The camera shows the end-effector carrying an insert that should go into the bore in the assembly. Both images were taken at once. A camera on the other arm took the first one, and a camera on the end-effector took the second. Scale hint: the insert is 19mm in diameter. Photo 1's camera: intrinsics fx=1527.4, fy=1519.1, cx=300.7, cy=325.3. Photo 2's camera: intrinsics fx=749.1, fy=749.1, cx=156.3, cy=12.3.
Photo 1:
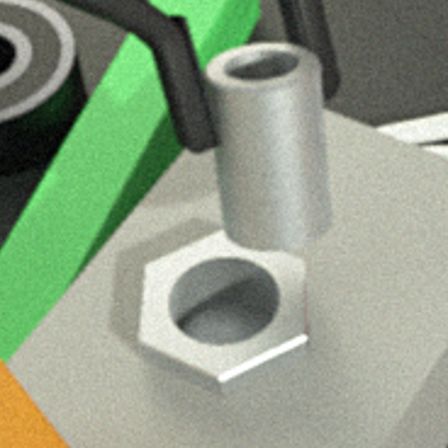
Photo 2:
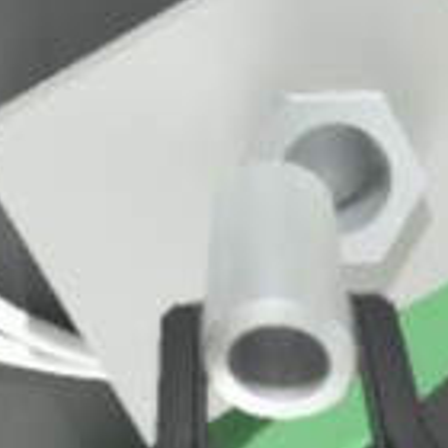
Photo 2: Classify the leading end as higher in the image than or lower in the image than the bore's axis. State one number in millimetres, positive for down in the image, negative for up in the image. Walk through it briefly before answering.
Leading end at (272, 211), bore at (335, 179)
Gap along the axis ≈ 10.9 mm
Pushed straight in, it lands at (261, 191)
Its miss has a component of 10.9 px down in the image
Scale that way ≈ 5.7 px/mm
Offset = 10.9 / 5.7 = 1.9 mm
Final answer: +1.9
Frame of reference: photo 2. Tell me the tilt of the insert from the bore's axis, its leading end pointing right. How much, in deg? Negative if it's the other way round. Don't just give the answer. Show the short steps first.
Leading end at (272, 211)
20 mm back along its center line: (276, 304)
If it were straight, that would be at (300, 260)
The difference has a component of 21.5 px left
At about 7.51 px/mm, that's 21.5 / 7.51 = 2.9 mm
Its back end leans asin(2.9 / 20) = 8° that way, so its leading end points right
Final answer: +8
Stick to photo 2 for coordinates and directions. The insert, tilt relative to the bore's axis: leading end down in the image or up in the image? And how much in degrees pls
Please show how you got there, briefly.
Leading end at (272, 211)
20 mm back along its center line: (276, 304)
If it were straight, that would be at (300, 260)
The difference has a component of 48.0 px down in the image
At about 7.38 px/mm, that's 48.0 / 7.38 = 6.5 mm
Its back end leans asin(6.5 / 20) = 19° that way, so its leading end points up in the image
Final answer: Up, 19 degrees
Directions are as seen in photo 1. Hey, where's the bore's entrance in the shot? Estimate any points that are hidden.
(223, 300)
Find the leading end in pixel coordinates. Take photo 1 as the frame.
(278, 224)
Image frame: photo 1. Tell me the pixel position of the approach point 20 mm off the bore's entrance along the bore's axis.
(212, 227)
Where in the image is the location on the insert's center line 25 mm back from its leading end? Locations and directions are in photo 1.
(264, 92)
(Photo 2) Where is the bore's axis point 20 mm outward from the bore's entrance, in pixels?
(371, 218)
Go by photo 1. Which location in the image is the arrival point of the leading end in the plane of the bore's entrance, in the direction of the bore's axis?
(282, 263)
